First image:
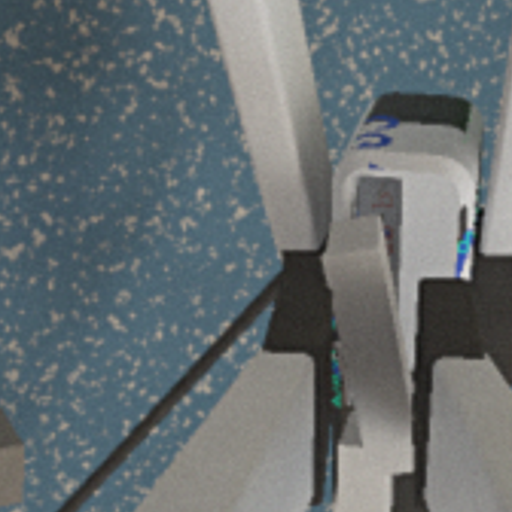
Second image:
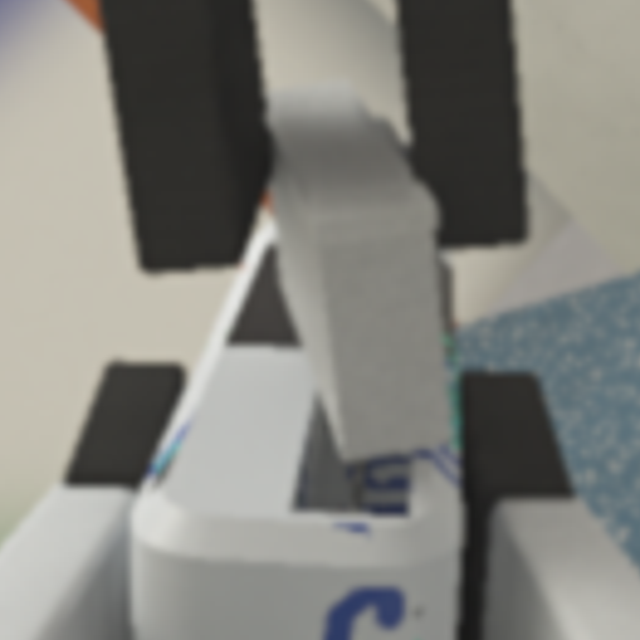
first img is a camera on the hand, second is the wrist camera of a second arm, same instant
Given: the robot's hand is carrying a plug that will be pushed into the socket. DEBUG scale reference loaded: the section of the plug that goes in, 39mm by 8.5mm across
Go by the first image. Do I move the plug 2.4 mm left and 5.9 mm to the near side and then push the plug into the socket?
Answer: No. Swing the plug's tail end 6 degrees left and 7 degrees to the far side, pivoting on its leading end. Turn it 12 degrees clockwise, as seen from its tail end. Then make that move, and slide it straight in.
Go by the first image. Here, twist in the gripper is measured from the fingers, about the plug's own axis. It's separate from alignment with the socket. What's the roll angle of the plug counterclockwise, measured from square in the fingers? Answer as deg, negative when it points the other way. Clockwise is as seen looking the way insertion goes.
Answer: 12
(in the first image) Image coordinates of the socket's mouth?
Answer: [374, 278]
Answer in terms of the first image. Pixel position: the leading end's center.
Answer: [376, 319]
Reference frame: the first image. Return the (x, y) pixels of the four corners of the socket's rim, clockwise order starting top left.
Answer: [351, 174], [403, 178], [396, 373], [349, 369]
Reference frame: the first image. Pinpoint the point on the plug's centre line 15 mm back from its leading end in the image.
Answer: [375, 355]
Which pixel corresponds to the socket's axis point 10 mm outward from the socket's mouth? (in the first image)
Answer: [366, 305]
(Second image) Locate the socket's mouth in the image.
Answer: [362, 421]
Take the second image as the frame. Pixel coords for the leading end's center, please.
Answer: [356, 357]
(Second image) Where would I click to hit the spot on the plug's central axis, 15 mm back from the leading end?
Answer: [338, 196]
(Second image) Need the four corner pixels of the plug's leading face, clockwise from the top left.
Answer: [282, 288], [366, 275], [452, 445], [344, 464]
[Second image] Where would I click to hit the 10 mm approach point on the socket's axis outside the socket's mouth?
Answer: [366, 308]
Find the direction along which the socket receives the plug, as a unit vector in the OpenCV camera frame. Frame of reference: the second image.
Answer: [-0.03, 0.97, 0.25]
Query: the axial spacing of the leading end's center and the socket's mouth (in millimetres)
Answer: 3.5 mm
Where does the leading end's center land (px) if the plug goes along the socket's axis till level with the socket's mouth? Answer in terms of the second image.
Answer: [355, 395]
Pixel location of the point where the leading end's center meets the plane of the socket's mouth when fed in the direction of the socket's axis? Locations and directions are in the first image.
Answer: [378, 309]
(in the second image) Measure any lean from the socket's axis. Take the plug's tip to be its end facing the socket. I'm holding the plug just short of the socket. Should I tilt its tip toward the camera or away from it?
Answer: Toward the camera.
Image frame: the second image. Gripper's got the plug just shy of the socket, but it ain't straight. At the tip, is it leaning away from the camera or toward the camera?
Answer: Away
